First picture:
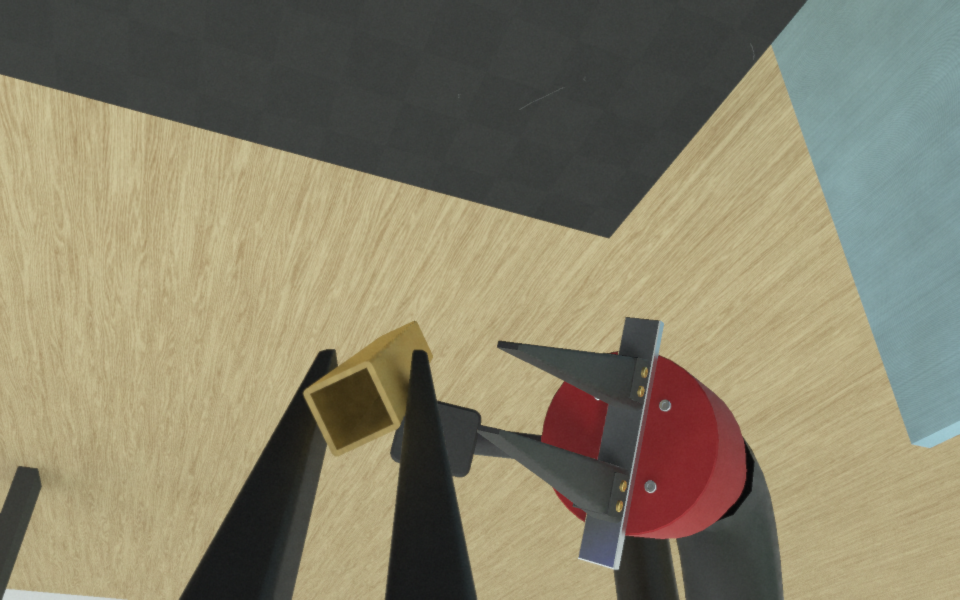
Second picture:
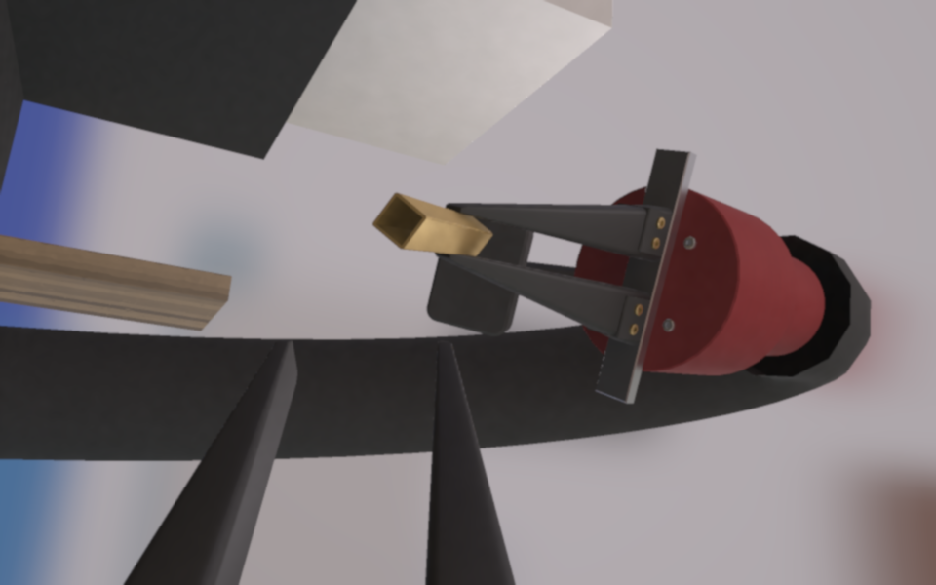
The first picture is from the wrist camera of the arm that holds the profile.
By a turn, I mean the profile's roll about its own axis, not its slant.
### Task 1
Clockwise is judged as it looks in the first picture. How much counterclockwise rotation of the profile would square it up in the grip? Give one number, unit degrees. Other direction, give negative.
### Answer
-25
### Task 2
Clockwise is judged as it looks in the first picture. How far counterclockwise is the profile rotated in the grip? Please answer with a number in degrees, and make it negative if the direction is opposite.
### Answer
25
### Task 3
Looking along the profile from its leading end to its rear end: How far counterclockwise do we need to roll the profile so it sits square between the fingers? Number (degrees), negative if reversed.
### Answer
25
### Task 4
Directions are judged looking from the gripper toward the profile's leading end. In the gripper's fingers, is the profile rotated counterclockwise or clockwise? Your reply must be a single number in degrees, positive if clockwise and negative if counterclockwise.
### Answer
-25
